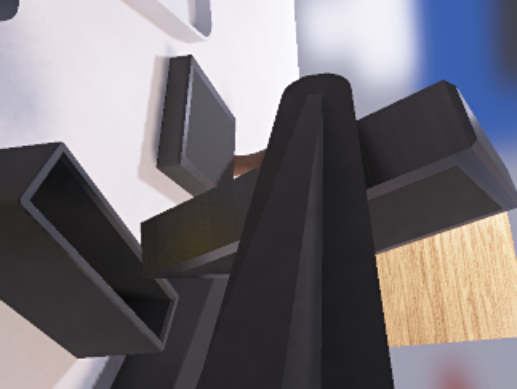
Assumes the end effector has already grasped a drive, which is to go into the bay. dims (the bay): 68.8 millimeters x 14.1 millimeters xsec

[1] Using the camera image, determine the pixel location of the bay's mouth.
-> x=120, y=261
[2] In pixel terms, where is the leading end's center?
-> x=239, y=257
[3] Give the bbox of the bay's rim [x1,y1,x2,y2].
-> [34, 157, 173, 338]
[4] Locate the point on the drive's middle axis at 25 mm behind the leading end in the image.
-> x=311, y=229
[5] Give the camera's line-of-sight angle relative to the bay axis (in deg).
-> 58
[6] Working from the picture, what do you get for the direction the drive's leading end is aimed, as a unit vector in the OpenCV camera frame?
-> [-0.85, 0.38, 0.36]
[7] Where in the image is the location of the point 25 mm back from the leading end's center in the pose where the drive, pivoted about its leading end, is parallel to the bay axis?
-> x=325, y=248
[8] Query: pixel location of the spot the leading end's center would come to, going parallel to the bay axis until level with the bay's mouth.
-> x=125, y=268
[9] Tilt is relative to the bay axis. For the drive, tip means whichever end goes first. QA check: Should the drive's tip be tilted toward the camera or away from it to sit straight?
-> The tip should be tilted 21° toward the camera.
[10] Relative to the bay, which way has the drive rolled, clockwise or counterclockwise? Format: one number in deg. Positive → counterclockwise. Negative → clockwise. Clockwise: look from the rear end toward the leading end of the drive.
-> 28
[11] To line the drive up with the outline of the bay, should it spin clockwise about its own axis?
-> yes
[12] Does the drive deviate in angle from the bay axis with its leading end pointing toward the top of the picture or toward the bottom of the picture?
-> down
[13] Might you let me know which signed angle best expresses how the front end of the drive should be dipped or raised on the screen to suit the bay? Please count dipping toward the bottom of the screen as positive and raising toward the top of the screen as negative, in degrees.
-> -12°
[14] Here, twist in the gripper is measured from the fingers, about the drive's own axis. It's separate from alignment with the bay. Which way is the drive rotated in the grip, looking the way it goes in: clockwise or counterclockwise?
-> counterclockwise
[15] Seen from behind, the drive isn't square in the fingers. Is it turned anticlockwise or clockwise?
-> anticlockwise
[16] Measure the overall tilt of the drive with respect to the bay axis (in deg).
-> 24
